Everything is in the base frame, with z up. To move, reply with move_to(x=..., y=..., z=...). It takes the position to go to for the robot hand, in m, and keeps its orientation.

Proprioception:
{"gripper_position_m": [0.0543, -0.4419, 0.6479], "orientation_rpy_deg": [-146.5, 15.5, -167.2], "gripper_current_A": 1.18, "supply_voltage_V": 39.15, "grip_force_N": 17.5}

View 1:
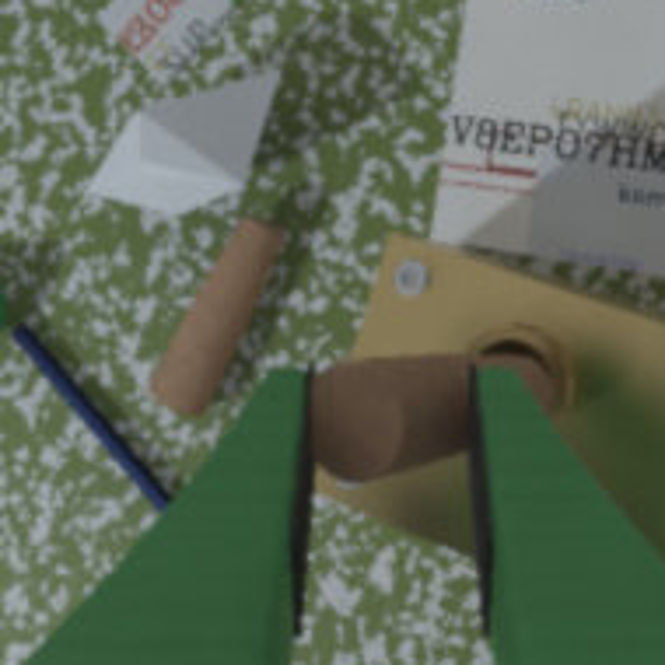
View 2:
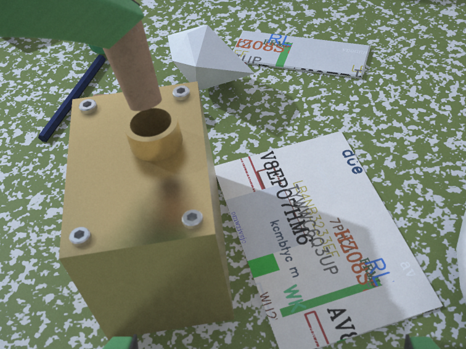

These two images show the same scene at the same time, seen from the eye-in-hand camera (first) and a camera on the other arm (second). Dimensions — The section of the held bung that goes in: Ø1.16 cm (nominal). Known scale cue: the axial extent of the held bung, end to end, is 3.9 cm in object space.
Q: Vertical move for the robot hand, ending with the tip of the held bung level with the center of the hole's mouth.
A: move_to(x=0.0543, y=-0.4419, z=0.6383)
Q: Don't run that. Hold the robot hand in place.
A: move_to(x=0.0543, y=-0.4419, z=0.6479)
